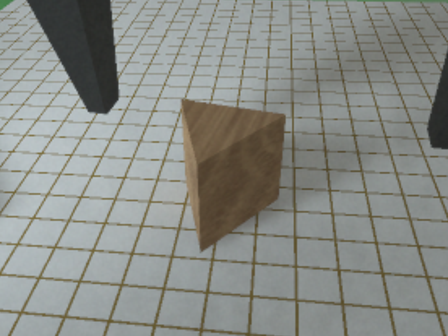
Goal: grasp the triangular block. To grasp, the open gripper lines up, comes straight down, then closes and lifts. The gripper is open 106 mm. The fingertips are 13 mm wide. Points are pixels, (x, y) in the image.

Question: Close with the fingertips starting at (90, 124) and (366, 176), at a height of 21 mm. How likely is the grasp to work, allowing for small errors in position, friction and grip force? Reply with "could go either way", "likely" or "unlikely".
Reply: likely
